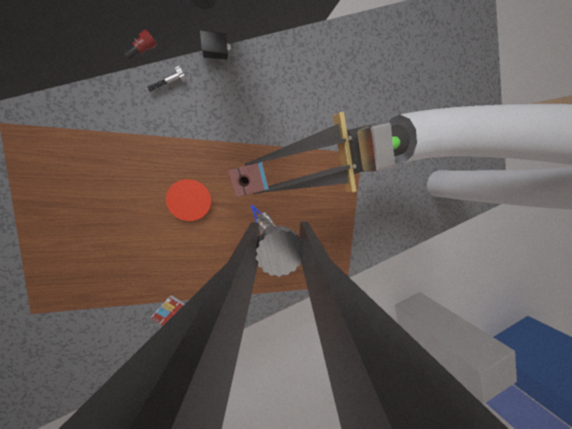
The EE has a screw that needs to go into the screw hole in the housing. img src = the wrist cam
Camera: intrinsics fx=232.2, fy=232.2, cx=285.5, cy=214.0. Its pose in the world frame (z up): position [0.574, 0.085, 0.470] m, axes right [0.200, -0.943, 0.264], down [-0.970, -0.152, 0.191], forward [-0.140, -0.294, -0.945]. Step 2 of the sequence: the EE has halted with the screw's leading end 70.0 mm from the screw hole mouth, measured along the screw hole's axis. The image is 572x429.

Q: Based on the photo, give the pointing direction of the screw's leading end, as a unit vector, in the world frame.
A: [0.06, -0.02, -1.00]

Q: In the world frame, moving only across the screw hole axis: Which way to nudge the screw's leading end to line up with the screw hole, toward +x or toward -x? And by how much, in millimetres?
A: +x, 17.9 mm

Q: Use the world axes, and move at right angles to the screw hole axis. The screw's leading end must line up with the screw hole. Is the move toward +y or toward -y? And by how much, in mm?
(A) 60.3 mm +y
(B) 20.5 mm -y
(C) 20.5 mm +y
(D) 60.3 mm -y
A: C

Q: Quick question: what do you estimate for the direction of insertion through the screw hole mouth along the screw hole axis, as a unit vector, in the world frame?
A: [0.05, -0.13, -0.99]

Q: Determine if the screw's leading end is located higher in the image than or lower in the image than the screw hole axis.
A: Lower

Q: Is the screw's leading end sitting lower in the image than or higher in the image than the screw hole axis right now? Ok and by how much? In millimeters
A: Lower, 21.9 mm

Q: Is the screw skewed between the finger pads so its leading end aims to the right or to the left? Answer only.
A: Left

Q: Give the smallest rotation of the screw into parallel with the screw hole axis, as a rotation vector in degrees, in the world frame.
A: [-6, 1, 0]

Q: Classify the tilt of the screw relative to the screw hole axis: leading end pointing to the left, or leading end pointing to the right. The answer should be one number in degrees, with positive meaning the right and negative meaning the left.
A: -6

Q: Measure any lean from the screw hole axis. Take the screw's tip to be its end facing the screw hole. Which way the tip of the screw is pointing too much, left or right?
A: It points too much to the left.

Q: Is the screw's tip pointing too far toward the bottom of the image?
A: No
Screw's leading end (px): (263, 219)
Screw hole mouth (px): (243, 181)
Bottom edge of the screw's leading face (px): (263, 225)
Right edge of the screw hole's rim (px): (249, 181)
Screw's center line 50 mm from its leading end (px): (275, 244)
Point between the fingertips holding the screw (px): (279, 236)
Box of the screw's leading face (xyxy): [256, 212, 269, 225]
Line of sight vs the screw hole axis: 5°
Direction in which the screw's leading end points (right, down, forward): [-0.23, -0.24, 0.94]
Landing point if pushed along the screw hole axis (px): (261, 203)
